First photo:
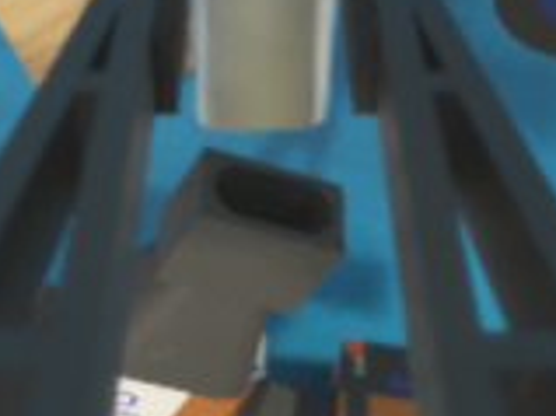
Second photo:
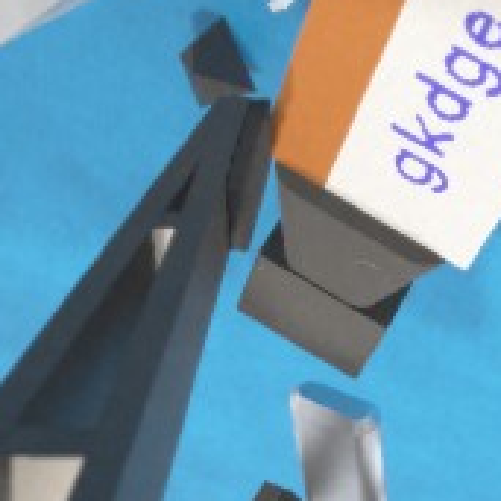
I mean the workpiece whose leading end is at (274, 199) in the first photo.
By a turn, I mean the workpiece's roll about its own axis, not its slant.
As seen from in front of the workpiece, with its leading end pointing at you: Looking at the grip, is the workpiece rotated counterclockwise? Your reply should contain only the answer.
Yes

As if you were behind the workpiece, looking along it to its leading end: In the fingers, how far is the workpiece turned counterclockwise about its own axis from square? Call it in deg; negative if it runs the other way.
-23

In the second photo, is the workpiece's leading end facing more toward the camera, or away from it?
Away
